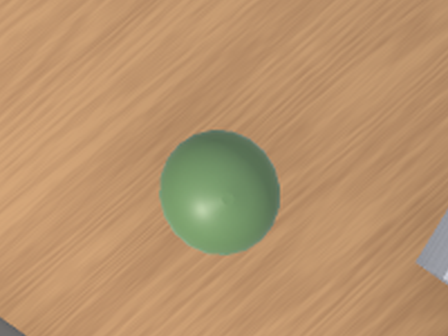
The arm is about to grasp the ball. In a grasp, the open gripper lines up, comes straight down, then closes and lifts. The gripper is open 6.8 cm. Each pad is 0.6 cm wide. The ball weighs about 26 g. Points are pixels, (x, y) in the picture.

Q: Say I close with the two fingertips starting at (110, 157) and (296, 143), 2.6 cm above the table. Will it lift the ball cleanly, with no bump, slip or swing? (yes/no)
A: no
